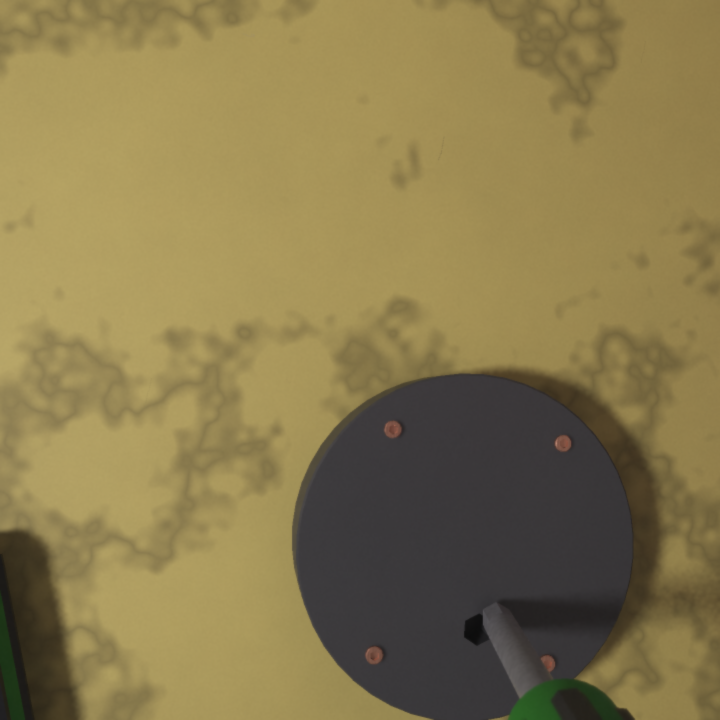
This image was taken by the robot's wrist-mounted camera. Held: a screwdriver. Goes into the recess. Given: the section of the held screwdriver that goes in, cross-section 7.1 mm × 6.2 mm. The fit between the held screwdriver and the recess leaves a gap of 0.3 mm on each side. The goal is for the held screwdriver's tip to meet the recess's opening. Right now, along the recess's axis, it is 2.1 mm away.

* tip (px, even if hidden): [495, 616]
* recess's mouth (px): [478, 629]
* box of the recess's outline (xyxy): [463, 614, 492, 645]
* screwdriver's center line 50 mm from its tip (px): [539, 694]
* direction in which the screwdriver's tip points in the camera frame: [0.00, 0.00, 1.00]
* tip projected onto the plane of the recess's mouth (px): [493, 614]
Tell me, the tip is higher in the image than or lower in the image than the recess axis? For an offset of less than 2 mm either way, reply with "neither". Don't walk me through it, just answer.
higher
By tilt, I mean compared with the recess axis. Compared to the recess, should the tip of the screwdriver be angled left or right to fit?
Left.
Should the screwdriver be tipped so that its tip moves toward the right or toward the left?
Its tip should move toward the left.
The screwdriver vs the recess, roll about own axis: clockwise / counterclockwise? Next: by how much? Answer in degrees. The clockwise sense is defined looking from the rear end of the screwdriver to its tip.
counterclockwise, 5.0 deg
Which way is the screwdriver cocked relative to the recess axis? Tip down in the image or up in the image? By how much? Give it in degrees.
up, 2.0 deg
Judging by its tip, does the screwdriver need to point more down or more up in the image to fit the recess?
down
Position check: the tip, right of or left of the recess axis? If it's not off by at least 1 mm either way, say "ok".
right
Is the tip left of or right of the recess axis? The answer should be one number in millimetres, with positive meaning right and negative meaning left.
+3.7
